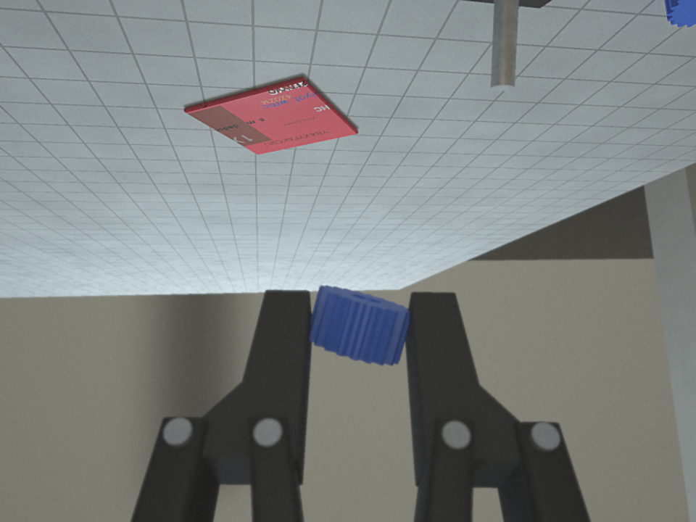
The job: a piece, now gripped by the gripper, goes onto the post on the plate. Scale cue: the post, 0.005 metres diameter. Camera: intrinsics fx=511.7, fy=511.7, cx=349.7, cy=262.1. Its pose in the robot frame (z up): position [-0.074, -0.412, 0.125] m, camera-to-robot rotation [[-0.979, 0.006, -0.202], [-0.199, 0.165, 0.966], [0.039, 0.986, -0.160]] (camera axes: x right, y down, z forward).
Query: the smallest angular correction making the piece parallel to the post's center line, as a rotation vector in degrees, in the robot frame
[0, -14, 4]

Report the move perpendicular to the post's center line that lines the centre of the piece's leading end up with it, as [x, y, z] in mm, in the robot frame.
[-27.8, -5.7, 1.6]

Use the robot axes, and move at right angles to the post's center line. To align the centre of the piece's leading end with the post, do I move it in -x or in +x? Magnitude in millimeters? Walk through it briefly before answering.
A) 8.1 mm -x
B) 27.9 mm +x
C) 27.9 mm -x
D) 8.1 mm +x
Move right ≈ 28.1 mm, along [-0.94, -0.34, 0.10]
Move away from the camera ≈ 4.3 mm, along [-0.35, 0.90, -0.25]
x: 28.1 × -0.94 + 4.3 × -0.35 = -27.9 mm
Final answer: C

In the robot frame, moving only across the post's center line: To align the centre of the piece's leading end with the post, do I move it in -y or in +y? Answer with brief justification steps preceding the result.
Move right ≈ 28.1 mm, along [-0.94, -0.34, 0.10]
Move away from the camera ≈ 4.3 mm, along [-0.35, 0.90, -0.25]
y: 28.1 × -0.34 + 4.3 × 0.9 = -5.7 mm
Final answer: -y

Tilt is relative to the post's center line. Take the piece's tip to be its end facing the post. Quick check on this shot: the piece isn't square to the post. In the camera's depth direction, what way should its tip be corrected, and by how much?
Toward the camera, 5°

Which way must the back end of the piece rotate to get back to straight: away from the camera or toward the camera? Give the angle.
Away from the camera, 5°

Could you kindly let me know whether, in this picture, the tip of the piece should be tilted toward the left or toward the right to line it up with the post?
The tip should be tilted toward the left.

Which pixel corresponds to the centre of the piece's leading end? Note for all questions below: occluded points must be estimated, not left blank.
[366, 298]

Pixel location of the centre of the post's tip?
[502, 88]

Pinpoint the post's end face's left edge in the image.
[490, 88]

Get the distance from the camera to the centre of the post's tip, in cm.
12.1 cm

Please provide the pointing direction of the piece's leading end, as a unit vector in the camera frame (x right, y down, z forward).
[0.26, -0.96, -0.05]

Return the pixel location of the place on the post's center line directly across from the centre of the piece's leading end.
[492, 300]

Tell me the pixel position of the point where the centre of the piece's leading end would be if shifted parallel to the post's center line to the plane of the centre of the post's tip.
[370, 86]
